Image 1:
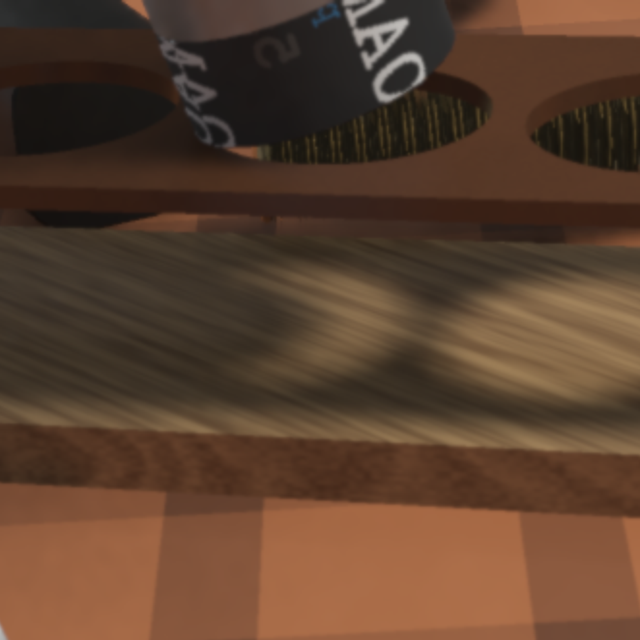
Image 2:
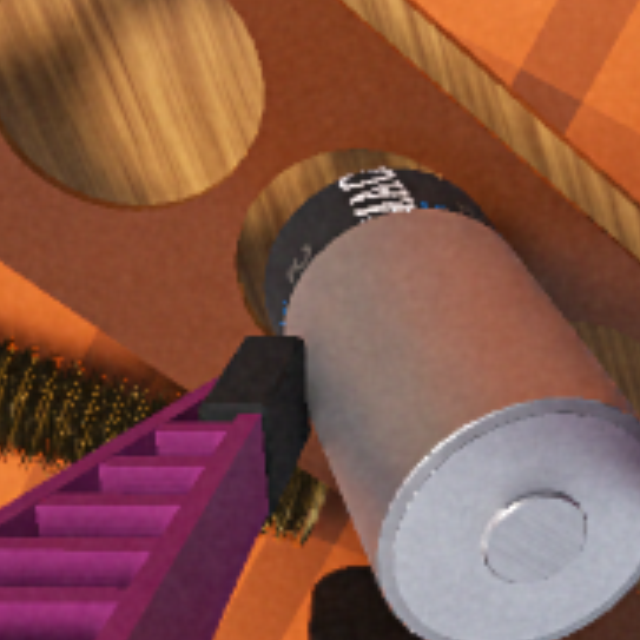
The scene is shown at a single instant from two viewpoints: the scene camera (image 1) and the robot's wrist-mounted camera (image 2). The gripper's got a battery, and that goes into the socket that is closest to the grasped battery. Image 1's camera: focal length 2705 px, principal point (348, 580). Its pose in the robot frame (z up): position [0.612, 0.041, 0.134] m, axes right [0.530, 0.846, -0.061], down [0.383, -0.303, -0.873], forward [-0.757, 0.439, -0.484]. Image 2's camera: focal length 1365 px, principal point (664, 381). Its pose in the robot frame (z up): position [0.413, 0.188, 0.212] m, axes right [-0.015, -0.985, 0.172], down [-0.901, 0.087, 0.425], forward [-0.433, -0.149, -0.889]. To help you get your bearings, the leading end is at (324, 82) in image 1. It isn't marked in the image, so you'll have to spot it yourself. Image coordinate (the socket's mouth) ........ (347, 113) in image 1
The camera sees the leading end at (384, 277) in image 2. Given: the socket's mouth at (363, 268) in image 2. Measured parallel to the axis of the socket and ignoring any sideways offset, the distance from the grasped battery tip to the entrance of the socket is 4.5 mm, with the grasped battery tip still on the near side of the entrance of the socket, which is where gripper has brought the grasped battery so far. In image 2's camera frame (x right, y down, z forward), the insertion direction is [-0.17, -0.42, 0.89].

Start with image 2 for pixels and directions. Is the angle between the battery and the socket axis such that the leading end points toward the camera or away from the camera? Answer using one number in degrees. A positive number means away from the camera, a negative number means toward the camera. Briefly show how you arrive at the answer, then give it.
Leading end at (384, 277)
50 mm back along its center line: (499, 476)
If it were straight, that would be at (379, 445)
The difference has a component of 35.6 px away from the camera
At about 8.1 px/mm, that's 35.6 / 8.1 = 4.4 mm
Its back end leans asin(4.4 / 50) = 5° that way, so its leading end points toward the camera
So: -5
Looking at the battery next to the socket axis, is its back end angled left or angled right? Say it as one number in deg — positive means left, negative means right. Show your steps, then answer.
Leading end at (384, 277)
50 mm back along its center line: (499, 476)
If it were straight, that would be at (379, 445)
The difference has a component of 122.8 px right
At about 9.28 px/mm, that's 122.8 / 9.28 = 13.2 mm
Its back end leans asin(13.2 / 50) = 15° that way, so its leading end points left
So: -15
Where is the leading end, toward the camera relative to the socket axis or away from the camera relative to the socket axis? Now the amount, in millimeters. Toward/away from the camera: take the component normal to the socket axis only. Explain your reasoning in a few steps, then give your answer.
Image 2: leading end at (384, 277), socket at (363, 268)
Image 1: leading end at (324, 82), socket at (347, 113)
Let g be the gap along the axis, d the offset away from image 2's camera, and s the offset to the right in image 2
s ≈ 2.9 mm
In image 2 it looks 1.0 mm out along the axis: 0.35 g + 0.94 d - 0.02 s = 1.0
In image 1 it looks 3.7 mm out along the axis: 0.94 g + 0.3 d - 0.12 s = 3.7
Solving: g = 4.5 mm, d = -0.5 mm
So: Toward, 0.5 mm
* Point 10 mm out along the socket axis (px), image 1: (342, 32)
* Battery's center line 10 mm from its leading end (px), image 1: (295, 5)
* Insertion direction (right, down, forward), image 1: [0.06, 0.87, 0.48]
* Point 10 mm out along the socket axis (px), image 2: (361, 294)
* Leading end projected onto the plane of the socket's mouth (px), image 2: (385, 266)
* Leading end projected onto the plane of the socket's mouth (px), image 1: (327, 119)
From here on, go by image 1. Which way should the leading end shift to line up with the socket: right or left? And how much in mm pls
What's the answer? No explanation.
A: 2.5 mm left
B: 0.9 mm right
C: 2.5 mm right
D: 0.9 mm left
C
